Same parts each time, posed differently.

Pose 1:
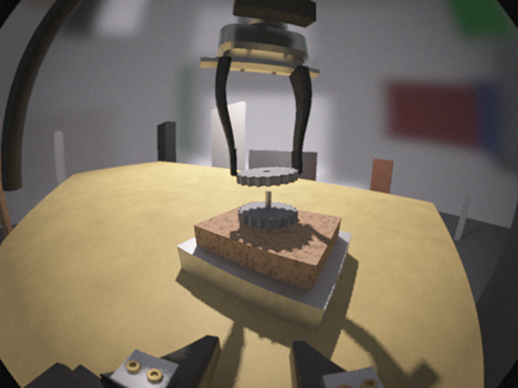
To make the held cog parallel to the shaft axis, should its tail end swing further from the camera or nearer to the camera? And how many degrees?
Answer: 1° further

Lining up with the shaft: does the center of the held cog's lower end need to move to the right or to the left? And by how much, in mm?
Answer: 1 mm right

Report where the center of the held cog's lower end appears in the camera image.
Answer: x=267, y=180

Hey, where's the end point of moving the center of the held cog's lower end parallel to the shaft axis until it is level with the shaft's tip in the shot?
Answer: x=267, y=190

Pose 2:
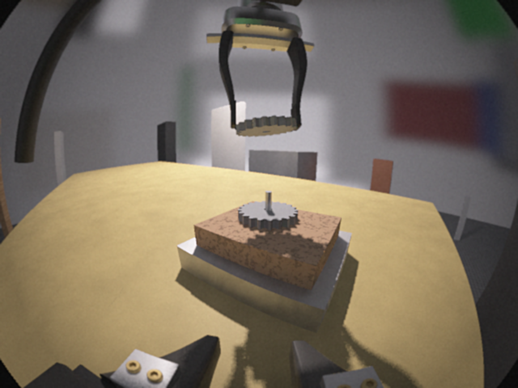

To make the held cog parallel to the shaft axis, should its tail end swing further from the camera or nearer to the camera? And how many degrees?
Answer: 5° nearer

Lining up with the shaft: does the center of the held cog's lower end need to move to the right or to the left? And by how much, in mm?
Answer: 3 mm right

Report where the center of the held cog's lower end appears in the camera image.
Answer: x=266, y=131

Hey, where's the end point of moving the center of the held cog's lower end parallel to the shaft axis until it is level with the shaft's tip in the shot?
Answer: x=265, y=189

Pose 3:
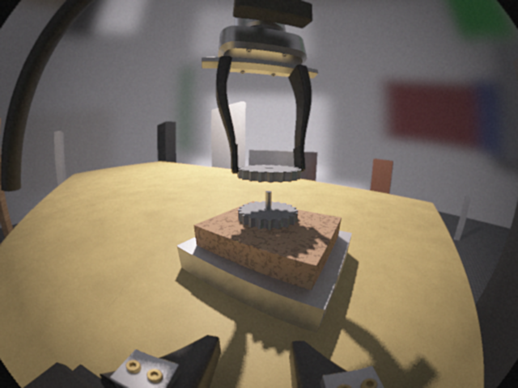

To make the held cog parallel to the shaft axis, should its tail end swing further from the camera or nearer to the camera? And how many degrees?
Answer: 0°

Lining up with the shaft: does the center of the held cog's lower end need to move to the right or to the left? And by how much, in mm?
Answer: 0 mm

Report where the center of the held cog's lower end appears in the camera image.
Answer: x=268, y=177

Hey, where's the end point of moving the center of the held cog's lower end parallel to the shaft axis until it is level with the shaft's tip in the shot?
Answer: x=268, y=191

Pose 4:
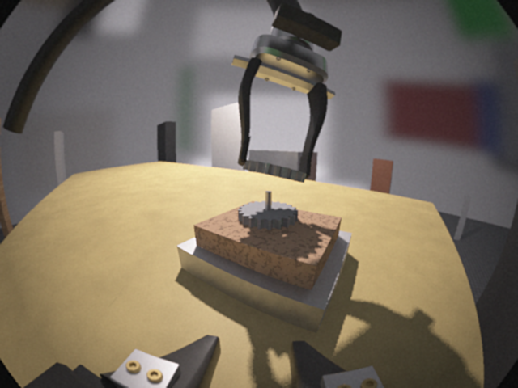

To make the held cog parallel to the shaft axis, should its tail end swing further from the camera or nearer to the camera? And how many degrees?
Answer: 9° nearer

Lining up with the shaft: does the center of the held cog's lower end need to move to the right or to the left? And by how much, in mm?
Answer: 4 mm left

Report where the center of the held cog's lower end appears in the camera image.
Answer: x=273, y=175

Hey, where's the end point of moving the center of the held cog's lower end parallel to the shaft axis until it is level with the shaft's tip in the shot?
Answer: x=273, y=191

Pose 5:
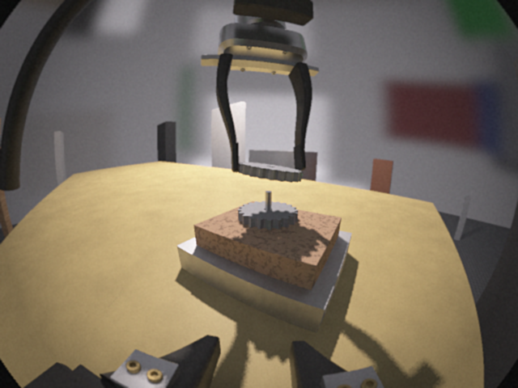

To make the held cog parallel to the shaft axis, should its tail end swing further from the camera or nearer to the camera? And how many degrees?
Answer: 2° nearer

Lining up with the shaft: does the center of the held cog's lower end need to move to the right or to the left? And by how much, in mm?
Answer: 0 mm

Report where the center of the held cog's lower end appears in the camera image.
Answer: x=269, y=175

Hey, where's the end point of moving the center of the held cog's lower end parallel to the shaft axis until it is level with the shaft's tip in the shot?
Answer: x=269, y=192

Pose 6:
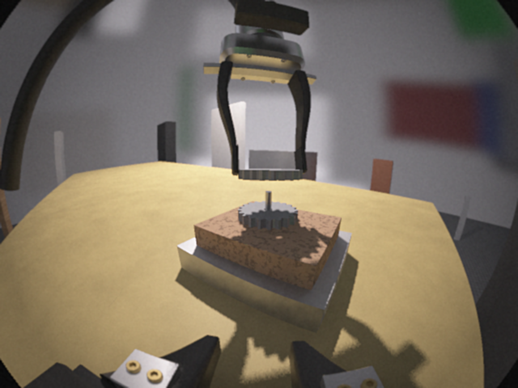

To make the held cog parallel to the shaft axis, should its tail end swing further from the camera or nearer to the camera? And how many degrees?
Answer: 6° nearer

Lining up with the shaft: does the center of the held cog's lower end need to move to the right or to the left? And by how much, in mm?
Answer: 1 mm left

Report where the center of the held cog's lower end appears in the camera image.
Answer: x=270, y=178

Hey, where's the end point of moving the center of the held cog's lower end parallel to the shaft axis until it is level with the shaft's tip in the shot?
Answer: x=269, y=192

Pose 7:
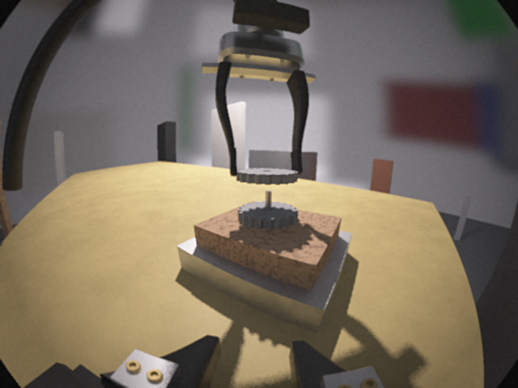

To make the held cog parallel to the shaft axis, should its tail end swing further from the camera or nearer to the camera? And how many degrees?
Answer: 1° nearer

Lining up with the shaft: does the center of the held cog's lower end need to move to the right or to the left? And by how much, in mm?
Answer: 2 mm right

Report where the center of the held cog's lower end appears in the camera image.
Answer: x=266, y=179

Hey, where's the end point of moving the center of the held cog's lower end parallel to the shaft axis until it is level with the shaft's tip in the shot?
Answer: x=266, y=190

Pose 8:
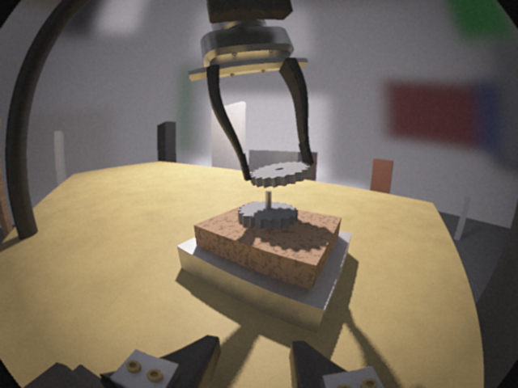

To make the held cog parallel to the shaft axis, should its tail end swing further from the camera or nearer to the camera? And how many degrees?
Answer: 6° further

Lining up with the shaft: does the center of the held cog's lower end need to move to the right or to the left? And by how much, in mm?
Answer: 10 mm left

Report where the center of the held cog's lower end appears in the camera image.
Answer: x=280, y=177

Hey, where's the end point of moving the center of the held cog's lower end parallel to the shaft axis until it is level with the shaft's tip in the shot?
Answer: x=280, y=190
